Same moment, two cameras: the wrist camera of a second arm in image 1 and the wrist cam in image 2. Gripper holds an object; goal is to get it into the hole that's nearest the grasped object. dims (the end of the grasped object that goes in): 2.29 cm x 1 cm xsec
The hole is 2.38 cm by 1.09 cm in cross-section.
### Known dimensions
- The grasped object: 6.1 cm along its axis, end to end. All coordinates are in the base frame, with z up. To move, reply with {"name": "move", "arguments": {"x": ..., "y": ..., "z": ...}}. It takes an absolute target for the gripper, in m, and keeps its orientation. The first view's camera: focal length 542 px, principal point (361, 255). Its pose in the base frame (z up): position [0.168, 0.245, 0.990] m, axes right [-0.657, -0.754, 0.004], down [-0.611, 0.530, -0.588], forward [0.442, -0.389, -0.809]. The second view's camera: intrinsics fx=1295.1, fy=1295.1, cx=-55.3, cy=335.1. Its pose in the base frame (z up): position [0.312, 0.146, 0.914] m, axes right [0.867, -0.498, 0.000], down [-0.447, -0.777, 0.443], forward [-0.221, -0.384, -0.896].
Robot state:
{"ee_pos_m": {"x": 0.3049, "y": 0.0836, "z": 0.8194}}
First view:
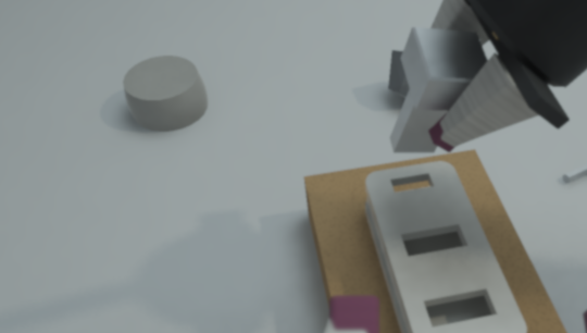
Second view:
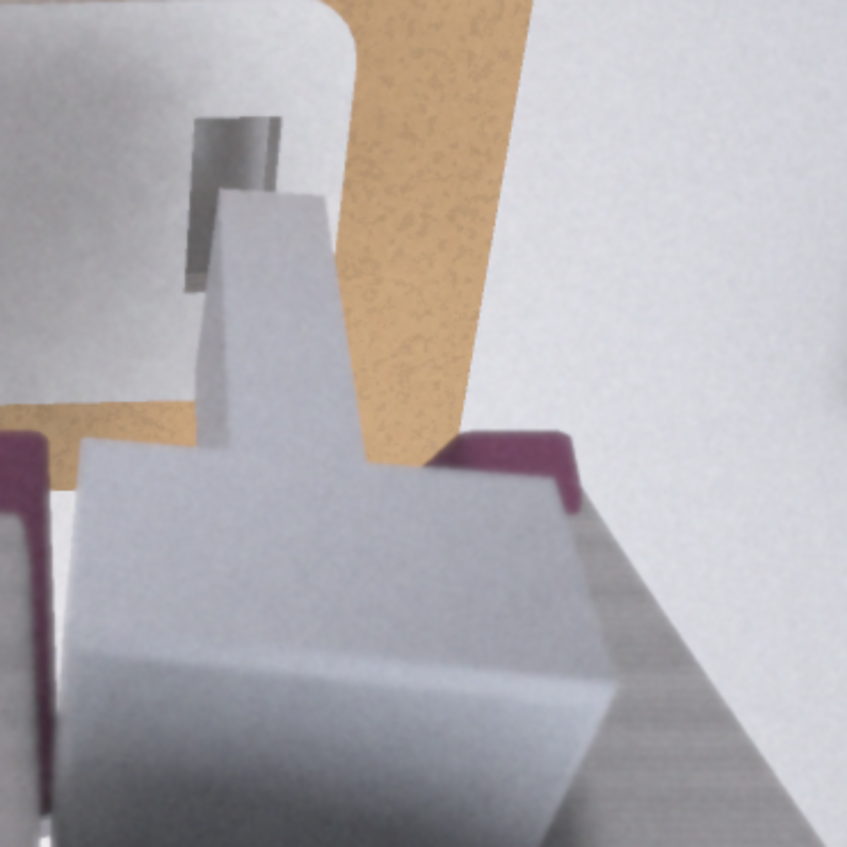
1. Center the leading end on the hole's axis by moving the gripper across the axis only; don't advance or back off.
{"name": "move", "arguments": {"x": 0.3068, "y": 0.0778, "z": 0.8194}}
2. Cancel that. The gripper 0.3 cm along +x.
{"name": "move", "arguments": {"x": 0.3079, "y": 0.0836, "z": 0.8194}}
